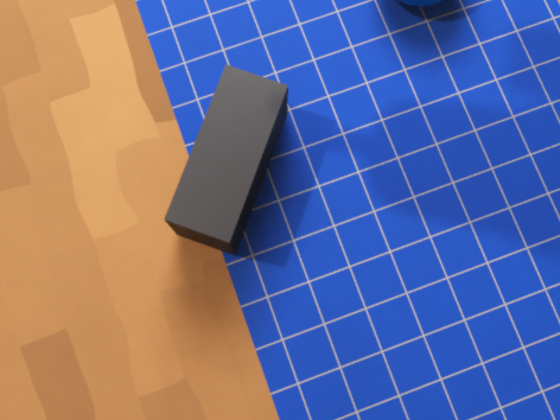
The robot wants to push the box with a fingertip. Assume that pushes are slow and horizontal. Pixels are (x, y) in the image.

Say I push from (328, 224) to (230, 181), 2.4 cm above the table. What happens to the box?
It slides, and turns clockwise by about 10° (seen from above).

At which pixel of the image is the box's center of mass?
(230, 163)

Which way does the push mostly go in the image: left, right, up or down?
left
